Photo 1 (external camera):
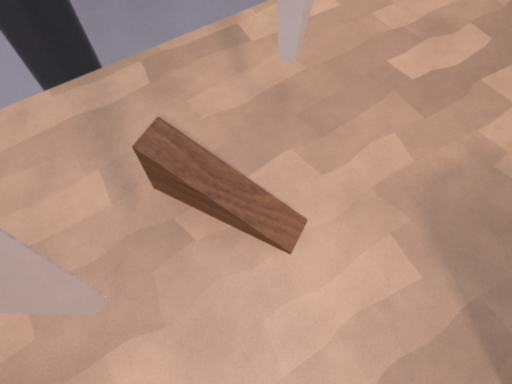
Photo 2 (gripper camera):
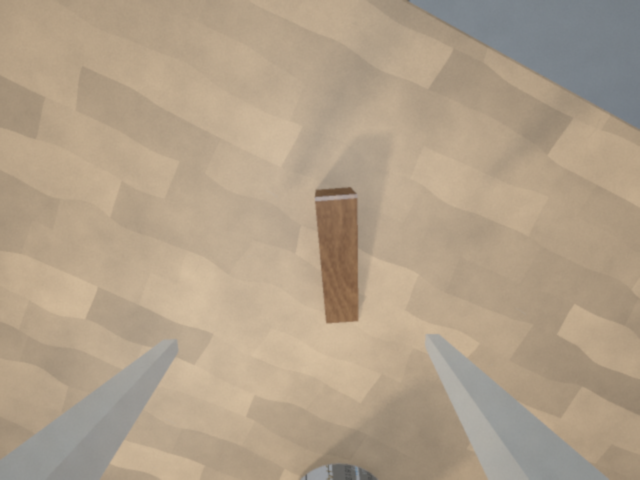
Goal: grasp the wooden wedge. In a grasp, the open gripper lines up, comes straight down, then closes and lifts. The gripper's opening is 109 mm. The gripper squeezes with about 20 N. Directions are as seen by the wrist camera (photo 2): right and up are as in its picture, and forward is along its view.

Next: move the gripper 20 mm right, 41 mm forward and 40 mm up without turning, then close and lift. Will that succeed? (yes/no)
no

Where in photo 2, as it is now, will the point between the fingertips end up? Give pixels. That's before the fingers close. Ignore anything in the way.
(340, 249)
